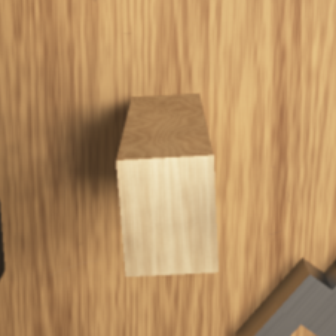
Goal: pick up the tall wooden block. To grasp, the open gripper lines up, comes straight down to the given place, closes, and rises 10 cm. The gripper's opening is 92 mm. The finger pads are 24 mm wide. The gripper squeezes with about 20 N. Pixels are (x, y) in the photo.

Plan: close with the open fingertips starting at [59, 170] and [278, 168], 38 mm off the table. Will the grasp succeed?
Yes
